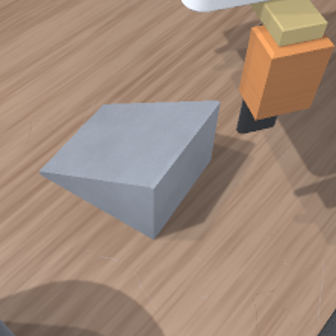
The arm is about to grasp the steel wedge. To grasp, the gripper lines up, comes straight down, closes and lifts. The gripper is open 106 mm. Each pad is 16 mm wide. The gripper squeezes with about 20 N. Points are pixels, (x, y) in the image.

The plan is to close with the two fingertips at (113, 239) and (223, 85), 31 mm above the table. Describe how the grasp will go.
It's held firmly, and lifts cleanly.
